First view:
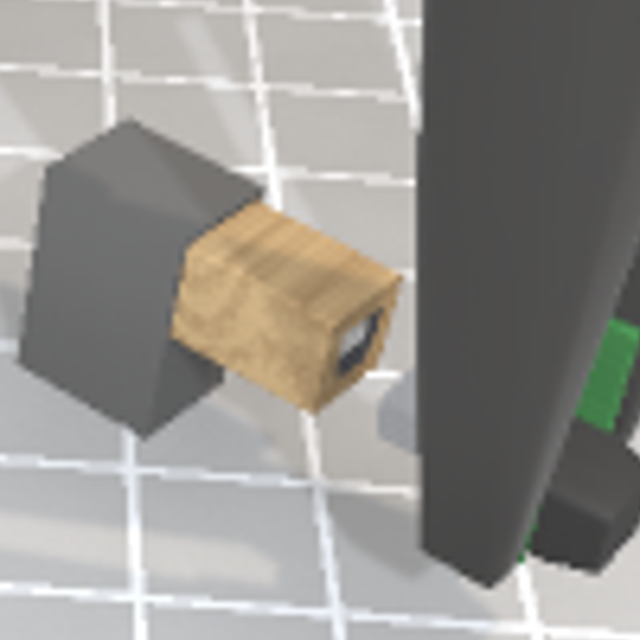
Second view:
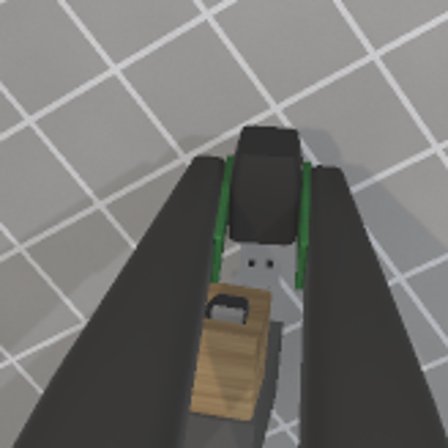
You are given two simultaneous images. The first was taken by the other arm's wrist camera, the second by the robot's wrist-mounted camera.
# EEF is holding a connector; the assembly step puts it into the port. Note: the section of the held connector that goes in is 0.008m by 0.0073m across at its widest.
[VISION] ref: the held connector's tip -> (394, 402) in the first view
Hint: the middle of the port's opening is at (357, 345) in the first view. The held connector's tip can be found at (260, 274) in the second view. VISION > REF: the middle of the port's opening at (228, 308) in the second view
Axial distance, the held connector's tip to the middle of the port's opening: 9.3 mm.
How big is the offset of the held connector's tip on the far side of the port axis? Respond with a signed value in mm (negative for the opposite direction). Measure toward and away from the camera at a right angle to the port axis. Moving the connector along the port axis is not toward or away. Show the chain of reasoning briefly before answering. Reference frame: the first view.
The first view: tip at (394, 402), port at (357, 345)
The second view: tip at (260, 274), port at (228, 308)
Let g be the gap along the axis, d the offset away from the first view's camera, and s the offset downward in the first view
s ≈ 3.9 mm
In the first view it looks 7.3 mm out along the axis: 0.94 g + 0.34 d = 7.3
In the second view it looks 5.8 mm across the axis (right is positive): -0.65 d + 0.76 s = 5.8
Solving: g = 9.3 mm, d = -4.4 mm
Answer: -4.4
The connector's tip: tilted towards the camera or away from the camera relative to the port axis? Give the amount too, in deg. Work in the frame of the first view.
0°
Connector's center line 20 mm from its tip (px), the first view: (540, 478)
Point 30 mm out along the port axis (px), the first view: (570, 459)
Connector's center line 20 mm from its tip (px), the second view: (265, 191)
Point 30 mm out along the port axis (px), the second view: (237, 183)
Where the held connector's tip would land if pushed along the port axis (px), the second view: (256, 311)
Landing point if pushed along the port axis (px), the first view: (330, 367)
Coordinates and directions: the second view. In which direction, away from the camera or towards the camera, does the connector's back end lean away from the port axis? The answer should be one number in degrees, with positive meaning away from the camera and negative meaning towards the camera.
0
